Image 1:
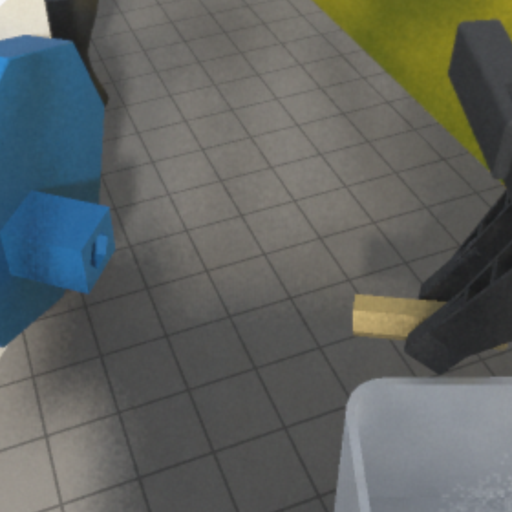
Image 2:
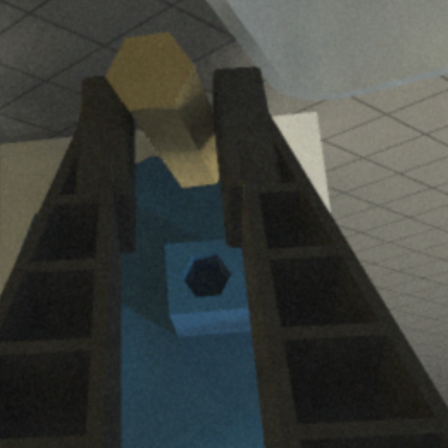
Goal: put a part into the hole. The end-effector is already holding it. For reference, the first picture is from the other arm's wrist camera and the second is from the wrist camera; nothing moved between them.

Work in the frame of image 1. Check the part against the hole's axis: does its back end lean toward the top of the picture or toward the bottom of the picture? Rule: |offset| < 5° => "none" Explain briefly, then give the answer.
Leading end at (354, 314)
10 mm back along its center line: (389, 318)
If it were straight, that would be at (388, 322)
The difference has a component of 4.8 px toward the top of the picture
At about 3.47 px/mm, that's 4.8 / 3.47 = 1.4 mm
Its back end leans asin(1.4 / 10) = 8° that way, so its leading end points toward the bottom of the picture
So: Up

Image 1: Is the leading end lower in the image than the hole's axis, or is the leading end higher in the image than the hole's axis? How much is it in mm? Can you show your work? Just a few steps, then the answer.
Leading end at (354, 314), hole at (99, 250)
Gap along the axis ≈ 84.9 mm
Pushed straight in, it lands at (95, 253)
Its miss has a component of 4.5 px toward the bottom of the picture
Scale that way ≈ 3.07 px/mm
Offset = 4.5 / 3.07 = 1.5 mm
So: Lower, 1.5 mm

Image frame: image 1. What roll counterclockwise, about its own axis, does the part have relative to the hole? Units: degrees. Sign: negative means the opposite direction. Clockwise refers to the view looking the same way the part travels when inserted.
-1

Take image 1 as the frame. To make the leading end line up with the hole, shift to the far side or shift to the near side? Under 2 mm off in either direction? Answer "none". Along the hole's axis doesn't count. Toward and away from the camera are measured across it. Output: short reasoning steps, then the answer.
Image 1: leading end at (354, 314), hole at (99, 250)
Image 2: leading end at (197, 157), hole at (206, 275)
Let g be the gap along the axis, d the offset away from image 1's camera, and s the offset downward in image 1
s ≈ 1.5 mm
In image 1 it looks 77.6 mm out along the axis: 0.93 g + 0.38 d = 77.6
In image 2 it looks 21.5 mm out along the axis: 0.27 g + 0.8 d + 0.54 s = 21.5
Solving: g = 84.5 mm, d = -2.7 mm
So: Far side
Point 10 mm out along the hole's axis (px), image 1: (126, 256)
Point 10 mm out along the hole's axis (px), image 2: (204, 265)
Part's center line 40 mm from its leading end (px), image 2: (151, 75)
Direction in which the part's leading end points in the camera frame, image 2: [0.20, 0.25, 0.95]
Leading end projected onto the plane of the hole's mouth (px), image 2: (217, 278)
